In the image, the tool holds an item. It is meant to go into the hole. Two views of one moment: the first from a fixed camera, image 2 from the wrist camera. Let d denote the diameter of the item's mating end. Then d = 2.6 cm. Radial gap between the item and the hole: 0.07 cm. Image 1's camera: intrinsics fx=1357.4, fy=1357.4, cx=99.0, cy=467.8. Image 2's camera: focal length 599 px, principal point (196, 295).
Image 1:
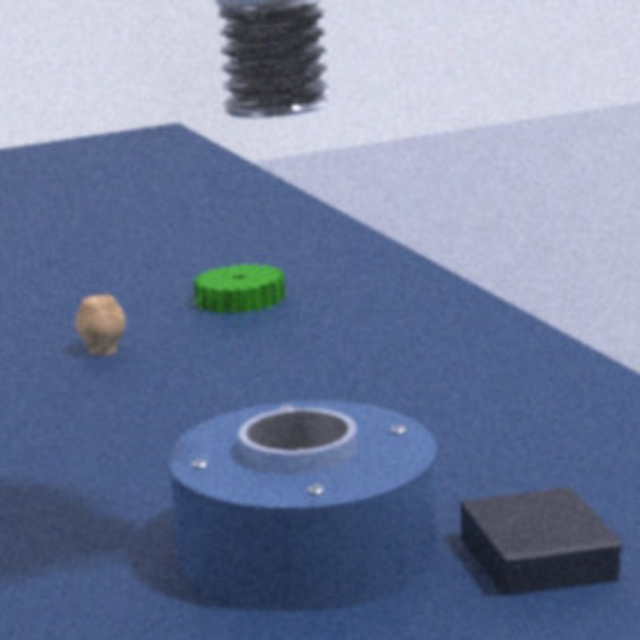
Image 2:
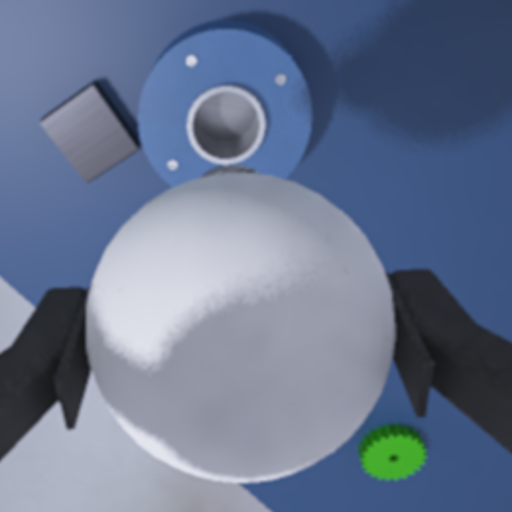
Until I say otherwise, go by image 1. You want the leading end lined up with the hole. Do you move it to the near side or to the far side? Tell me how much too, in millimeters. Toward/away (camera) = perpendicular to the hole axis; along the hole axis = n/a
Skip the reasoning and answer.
1 mm to the far side
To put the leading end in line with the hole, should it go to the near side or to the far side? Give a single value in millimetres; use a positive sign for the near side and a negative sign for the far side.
-1
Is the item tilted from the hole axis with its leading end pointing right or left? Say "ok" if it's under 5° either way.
ok
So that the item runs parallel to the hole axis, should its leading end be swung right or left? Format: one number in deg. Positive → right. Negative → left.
0
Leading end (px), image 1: (276, 108)
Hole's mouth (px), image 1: (297, 430)
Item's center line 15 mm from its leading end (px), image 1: (272, 44)
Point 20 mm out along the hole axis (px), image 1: (293, 359)
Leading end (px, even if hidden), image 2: (231, 206)
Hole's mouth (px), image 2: (225, 126)
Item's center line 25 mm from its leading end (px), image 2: (233, 246)
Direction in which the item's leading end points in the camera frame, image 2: [0.03, -0.52, 0.86]
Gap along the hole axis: 85 mm
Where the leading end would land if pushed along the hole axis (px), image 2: (227, 124)
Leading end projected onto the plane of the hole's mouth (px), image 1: (293, 431)
